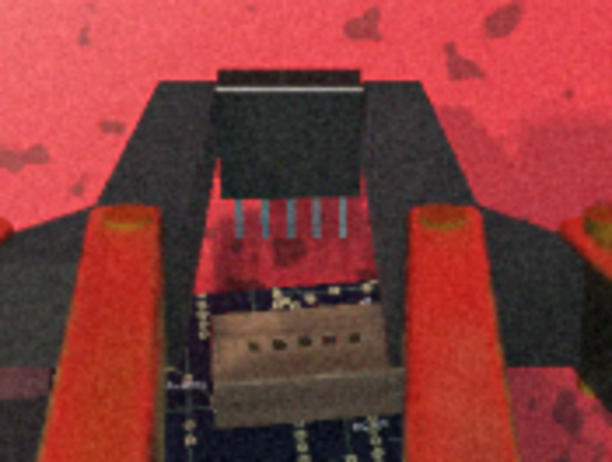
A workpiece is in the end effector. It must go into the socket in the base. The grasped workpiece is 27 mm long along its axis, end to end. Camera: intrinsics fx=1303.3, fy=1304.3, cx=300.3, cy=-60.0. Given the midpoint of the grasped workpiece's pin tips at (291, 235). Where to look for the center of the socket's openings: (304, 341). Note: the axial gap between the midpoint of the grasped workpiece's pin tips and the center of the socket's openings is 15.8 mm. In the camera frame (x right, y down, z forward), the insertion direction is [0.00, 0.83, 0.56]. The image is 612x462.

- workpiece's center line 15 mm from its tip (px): (290, 151)
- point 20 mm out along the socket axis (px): (304, 242)
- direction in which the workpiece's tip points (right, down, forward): [0.01, 0.85, 0.52]
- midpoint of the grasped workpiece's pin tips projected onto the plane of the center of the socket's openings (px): (292, 312)
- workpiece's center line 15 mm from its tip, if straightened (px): (290, 155)
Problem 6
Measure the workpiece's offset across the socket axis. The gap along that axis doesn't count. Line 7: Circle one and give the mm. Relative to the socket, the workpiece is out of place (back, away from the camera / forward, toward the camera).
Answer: Back, away from the camera, 5.1 mm
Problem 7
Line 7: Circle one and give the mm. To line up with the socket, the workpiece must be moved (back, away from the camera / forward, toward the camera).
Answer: Forward, toward the camera, 5.1 mm
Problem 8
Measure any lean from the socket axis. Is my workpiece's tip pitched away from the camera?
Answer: No.
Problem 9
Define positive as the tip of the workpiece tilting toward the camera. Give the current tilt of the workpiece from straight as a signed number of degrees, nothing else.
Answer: 3
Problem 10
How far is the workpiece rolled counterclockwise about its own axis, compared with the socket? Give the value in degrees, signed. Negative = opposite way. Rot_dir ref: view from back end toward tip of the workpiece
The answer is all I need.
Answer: -6
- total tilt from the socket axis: 3°
